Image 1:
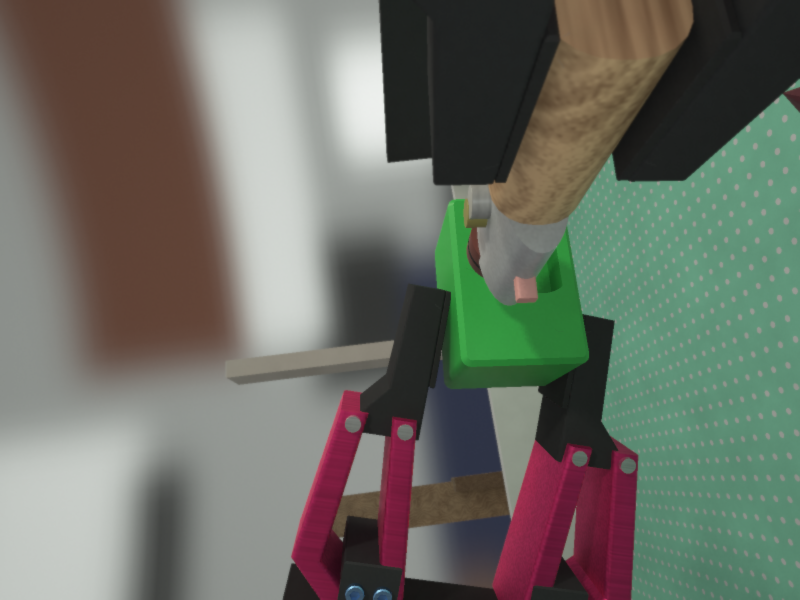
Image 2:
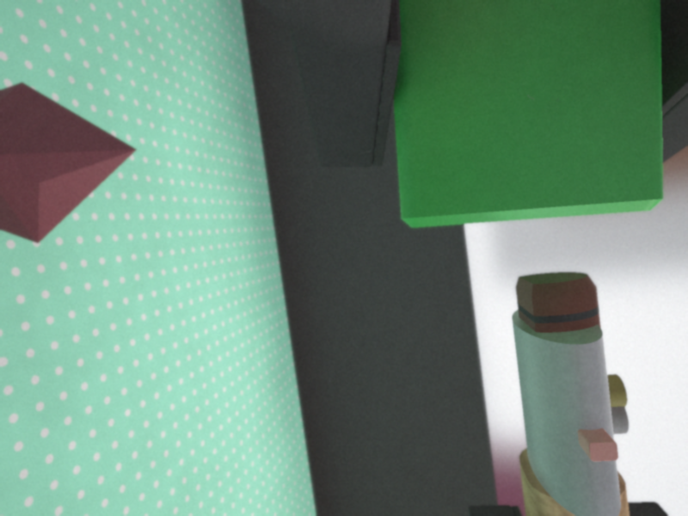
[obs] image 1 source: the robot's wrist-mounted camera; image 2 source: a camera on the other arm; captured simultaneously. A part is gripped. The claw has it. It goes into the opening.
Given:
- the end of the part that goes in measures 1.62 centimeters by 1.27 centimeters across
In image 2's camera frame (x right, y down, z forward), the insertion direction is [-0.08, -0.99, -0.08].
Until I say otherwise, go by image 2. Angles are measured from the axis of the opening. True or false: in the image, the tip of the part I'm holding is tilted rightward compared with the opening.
False
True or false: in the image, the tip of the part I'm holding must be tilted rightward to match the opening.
True
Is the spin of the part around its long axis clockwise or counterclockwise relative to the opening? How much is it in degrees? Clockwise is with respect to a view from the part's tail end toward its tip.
clockwise, 1 deg
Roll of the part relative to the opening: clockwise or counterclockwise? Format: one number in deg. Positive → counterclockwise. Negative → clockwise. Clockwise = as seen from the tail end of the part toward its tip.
-1
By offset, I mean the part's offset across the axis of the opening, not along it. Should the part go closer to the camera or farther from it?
Farther
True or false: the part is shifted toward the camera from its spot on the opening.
True
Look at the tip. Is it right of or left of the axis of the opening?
right
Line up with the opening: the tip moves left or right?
left
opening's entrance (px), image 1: [538, 262]
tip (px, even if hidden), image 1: [497, 255]
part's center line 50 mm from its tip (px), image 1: [550, 131]
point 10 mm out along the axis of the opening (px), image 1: [550, 246]
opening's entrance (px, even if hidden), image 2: [461, 220]
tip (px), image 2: [546, 277]
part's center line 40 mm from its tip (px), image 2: [569, 479]
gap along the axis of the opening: 11.9 mm
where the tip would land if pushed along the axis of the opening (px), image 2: [544, 214]
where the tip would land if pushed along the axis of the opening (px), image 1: [487, 274]
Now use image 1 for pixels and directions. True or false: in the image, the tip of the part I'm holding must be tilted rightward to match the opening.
False
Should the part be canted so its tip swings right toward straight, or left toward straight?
Left
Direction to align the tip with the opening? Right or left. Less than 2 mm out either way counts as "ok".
right
